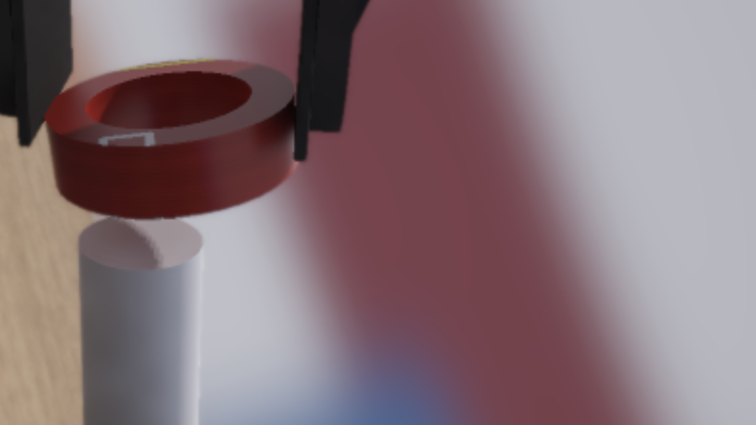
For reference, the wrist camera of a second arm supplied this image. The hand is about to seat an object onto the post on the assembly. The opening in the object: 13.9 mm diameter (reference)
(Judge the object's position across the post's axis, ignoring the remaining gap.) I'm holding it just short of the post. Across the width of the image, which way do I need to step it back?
To the left.
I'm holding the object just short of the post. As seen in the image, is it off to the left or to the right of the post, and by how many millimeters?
To the right, 3.0 mm
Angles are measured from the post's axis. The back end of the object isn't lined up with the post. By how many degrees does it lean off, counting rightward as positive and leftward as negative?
-6.7°
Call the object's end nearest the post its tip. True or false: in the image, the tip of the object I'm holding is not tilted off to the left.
True
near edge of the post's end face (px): (139, 270)
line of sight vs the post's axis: 63.0°
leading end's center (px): (176, 168)
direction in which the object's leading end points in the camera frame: [0.12, 0.88, 0.46]
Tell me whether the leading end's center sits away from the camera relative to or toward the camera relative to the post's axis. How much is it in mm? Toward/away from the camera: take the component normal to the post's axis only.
away, 3.4 mm
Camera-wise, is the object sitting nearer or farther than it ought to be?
farther
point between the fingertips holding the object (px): (173, 113)
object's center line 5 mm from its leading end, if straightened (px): (177, 113)
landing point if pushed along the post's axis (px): (175, 223)
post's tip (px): (140, 240)
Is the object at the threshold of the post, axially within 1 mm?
no
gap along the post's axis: 5.2 mm
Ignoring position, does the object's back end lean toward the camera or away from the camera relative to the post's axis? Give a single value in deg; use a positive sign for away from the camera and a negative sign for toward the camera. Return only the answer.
+1.0
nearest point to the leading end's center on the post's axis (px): (140, 184)
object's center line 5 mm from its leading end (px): (170, 113)
